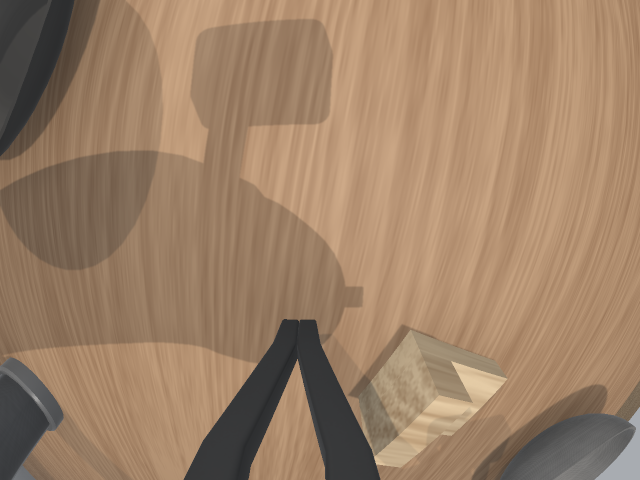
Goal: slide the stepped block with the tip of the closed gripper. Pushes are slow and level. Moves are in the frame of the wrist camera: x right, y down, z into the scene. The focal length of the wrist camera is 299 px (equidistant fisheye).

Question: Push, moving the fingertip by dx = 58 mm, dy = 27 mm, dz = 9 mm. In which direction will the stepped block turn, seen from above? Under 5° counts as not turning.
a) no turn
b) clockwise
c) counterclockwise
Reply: b
